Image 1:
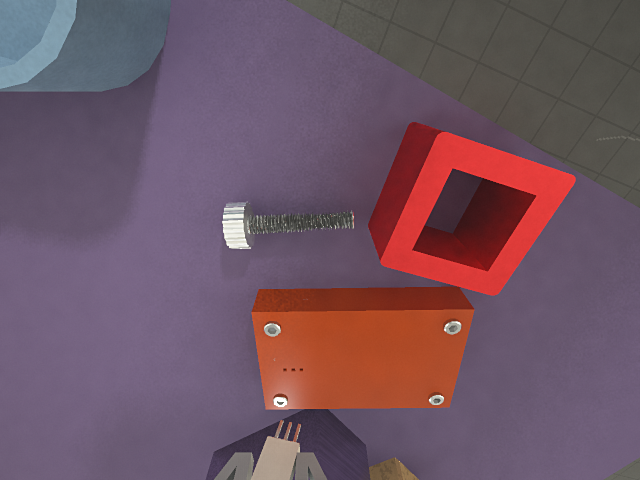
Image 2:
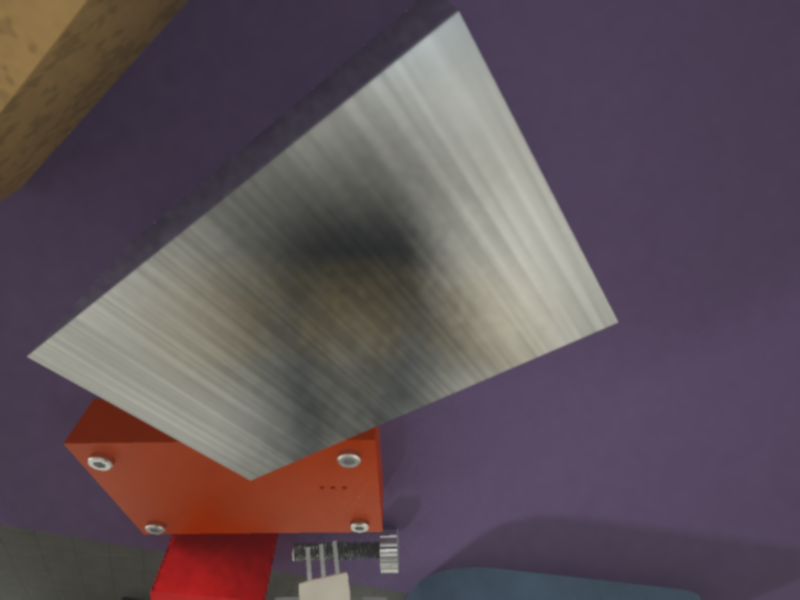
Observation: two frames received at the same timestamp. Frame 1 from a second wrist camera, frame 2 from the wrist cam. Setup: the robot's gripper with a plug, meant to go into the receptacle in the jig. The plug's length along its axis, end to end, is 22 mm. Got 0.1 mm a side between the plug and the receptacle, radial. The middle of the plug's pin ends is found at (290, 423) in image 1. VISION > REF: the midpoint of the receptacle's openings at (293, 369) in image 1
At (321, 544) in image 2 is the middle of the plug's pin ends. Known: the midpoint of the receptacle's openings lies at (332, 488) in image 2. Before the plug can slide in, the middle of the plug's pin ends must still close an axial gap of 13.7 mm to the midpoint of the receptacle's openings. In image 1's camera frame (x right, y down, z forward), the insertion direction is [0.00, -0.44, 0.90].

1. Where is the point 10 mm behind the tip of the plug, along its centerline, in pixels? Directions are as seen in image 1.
(278, 459)
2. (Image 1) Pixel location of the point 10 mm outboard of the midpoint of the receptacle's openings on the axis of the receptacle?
(290, 399)
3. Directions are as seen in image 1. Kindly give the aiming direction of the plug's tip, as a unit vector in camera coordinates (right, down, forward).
[0.21, -0.36, 0.91]
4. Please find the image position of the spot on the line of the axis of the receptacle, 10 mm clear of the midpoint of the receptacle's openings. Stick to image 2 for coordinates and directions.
(327, 535)
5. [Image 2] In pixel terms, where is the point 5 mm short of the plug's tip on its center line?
(323, 574)
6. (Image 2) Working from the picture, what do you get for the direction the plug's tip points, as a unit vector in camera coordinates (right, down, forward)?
[-0.21, -0.67, 0.71]
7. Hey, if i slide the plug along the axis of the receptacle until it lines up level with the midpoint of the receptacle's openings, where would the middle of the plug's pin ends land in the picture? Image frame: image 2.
(329, 476)
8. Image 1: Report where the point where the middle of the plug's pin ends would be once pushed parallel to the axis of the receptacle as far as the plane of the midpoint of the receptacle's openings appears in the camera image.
(294, 380)
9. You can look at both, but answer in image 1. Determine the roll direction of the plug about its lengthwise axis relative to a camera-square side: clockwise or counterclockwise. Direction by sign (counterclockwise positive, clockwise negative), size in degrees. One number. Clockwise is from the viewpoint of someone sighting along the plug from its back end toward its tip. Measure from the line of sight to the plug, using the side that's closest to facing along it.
14
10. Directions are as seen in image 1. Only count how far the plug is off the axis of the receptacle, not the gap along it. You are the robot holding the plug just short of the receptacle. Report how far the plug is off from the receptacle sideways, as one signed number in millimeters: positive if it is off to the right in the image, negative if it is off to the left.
+0.8 mm
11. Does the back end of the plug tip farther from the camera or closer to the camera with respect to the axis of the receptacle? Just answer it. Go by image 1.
closer
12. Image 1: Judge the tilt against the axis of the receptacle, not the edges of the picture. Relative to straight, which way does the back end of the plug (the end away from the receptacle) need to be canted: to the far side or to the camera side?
Far side
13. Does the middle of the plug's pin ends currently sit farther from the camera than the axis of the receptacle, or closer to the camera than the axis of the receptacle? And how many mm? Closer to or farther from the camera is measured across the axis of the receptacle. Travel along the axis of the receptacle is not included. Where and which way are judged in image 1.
4.8 mm farther
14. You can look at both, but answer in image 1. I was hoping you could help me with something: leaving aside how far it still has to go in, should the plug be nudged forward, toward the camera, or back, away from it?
forward
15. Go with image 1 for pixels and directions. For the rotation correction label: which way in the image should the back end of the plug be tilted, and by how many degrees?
Right, 12°
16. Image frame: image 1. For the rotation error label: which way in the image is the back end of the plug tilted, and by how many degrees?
Left, 12°
